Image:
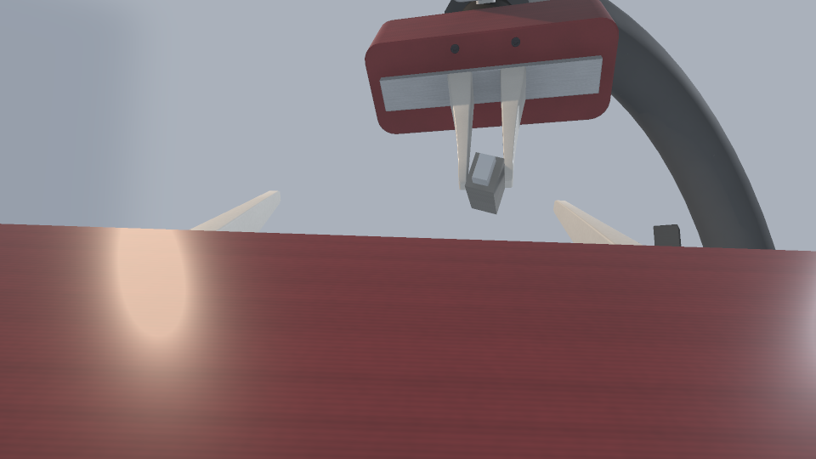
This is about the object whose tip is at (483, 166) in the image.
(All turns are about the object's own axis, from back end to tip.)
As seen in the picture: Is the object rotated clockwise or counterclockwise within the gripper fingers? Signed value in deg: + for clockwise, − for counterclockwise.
+18

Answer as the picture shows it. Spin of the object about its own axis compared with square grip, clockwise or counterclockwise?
clockwise

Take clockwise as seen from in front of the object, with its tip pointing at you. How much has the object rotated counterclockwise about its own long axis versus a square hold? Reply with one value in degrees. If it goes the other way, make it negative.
-18

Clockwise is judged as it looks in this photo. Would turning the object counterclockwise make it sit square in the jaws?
yes
